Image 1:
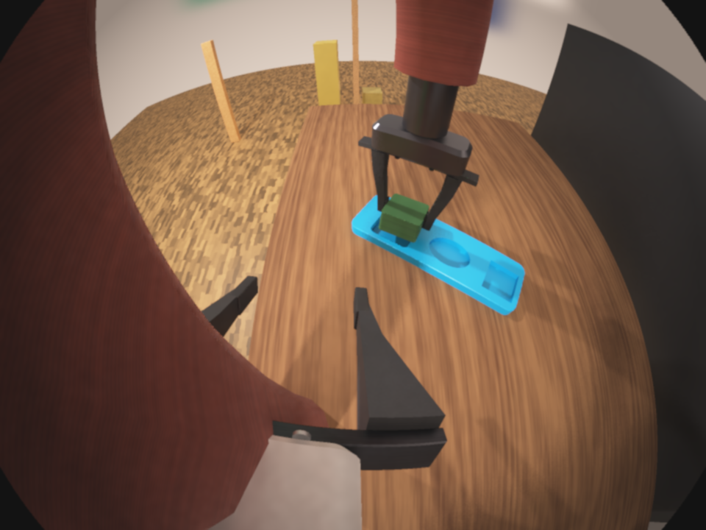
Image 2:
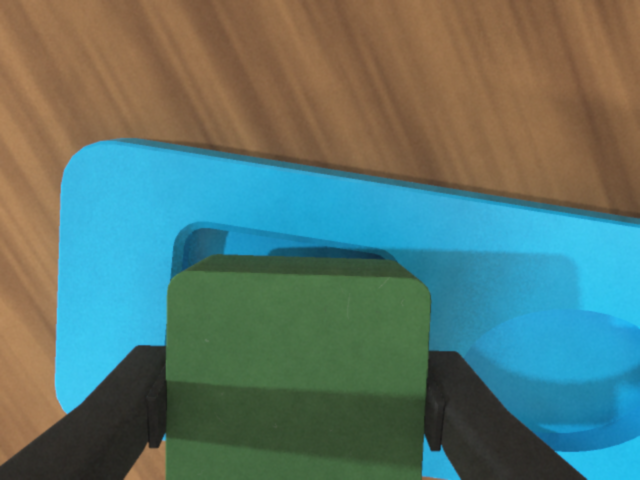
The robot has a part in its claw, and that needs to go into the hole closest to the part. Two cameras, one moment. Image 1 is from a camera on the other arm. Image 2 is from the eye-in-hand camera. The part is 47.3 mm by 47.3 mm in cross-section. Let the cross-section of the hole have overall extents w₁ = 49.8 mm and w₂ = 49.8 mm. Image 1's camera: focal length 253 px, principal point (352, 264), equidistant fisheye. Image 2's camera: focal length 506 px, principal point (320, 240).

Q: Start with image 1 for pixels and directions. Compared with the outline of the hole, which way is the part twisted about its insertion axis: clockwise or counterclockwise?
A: It's twisted counterclockwise.

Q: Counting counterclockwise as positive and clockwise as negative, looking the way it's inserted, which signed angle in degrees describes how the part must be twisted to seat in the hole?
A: -7°

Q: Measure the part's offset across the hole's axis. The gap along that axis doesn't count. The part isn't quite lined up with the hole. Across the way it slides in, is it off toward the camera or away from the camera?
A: toward

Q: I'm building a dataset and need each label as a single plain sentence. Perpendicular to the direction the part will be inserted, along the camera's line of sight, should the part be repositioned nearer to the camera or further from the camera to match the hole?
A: It should be repositioned further from the camera.

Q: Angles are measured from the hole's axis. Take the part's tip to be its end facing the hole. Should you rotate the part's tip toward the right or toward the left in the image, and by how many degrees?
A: Toward the right, 2°

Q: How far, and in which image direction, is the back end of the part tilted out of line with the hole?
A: 2° to the right

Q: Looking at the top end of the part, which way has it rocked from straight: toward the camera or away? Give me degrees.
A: Away from the camera, 9°

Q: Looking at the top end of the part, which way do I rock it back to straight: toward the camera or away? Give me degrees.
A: Toward the camera, 9°

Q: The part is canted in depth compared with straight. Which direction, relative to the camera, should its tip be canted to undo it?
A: Away from the camera

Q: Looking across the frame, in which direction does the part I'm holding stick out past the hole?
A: To the right.
